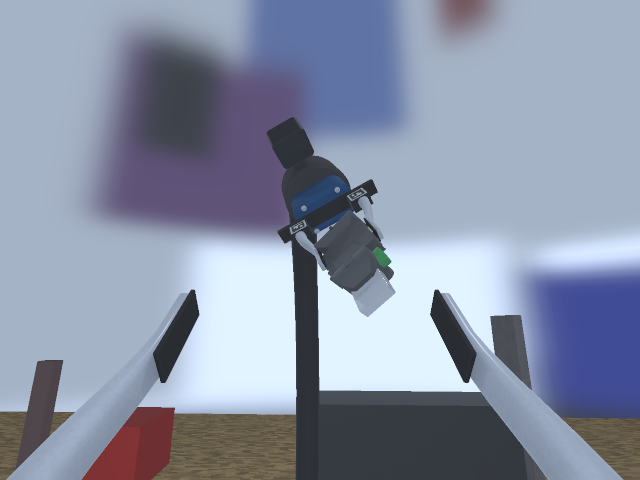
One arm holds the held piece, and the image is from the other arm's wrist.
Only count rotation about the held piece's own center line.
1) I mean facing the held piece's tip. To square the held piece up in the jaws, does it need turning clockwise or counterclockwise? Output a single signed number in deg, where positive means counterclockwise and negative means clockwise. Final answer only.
-19
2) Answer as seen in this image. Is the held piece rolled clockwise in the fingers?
No
